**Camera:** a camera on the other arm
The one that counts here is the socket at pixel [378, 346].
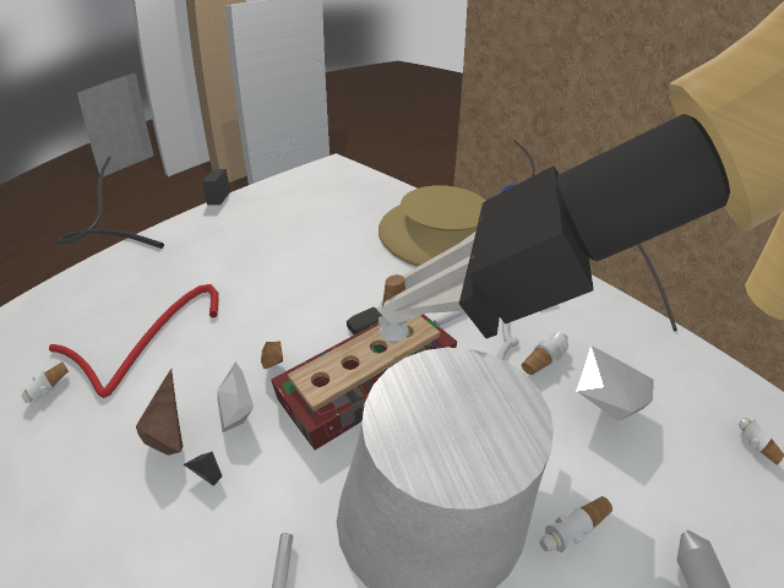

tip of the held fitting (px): (393, 339)
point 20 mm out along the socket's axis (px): (378, 322)
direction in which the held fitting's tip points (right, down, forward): [-0.01, 0.76, 0.65]
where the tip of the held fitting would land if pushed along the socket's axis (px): (393, 349)
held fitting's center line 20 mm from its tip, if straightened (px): (394, 315)
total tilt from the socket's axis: 0°
